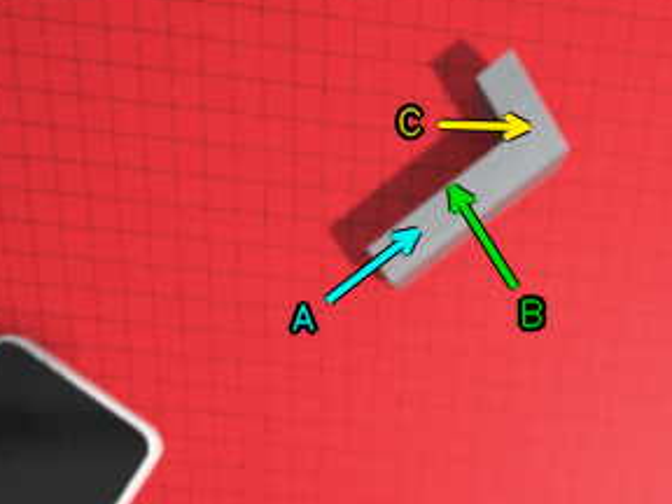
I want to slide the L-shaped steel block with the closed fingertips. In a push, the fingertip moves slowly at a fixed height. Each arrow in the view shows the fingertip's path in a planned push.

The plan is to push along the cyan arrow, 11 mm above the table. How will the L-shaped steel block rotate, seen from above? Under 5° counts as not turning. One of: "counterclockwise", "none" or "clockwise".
none
